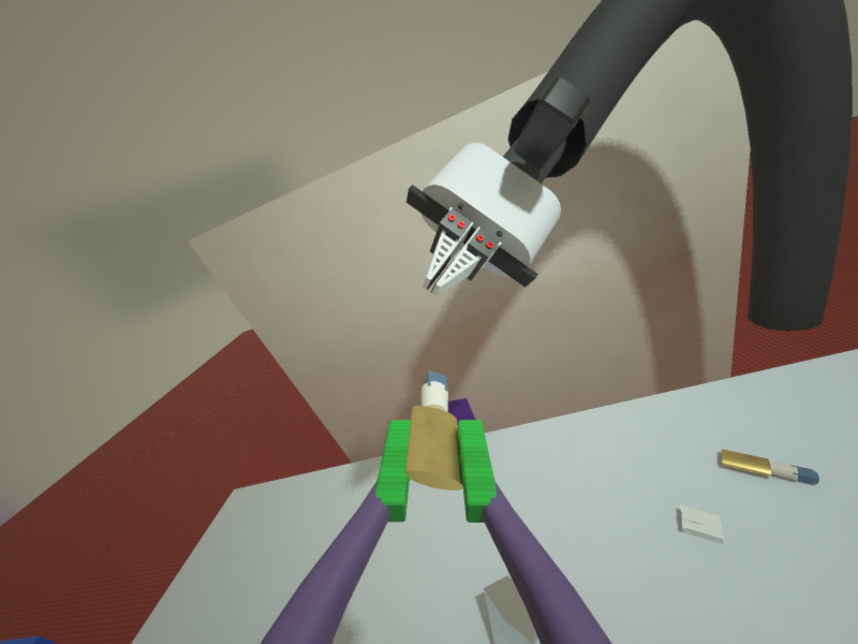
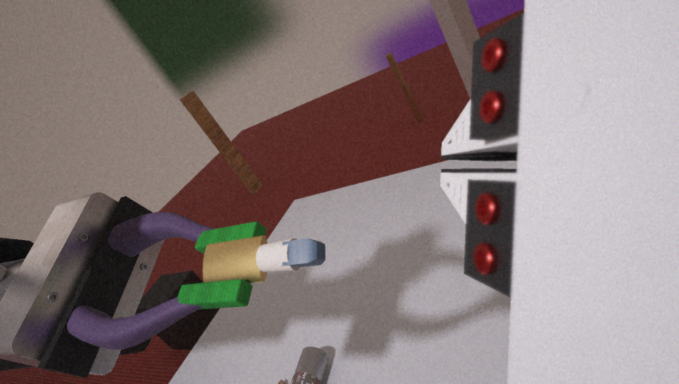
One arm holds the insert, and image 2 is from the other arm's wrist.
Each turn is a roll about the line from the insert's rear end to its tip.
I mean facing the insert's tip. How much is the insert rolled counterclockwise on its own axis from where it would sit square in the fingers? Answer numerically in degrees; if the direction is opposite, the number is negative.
18

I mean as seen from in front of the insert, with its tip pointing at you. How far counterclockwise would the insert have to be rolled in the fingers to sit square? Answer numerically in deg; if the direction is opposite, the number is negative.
-18

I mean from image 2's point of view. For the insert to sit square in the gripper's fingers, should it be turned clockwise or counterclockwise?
clockwise

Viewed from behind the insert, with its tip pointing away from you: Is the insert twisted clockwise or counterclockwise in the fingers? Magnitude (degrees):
18 degrees clockwise
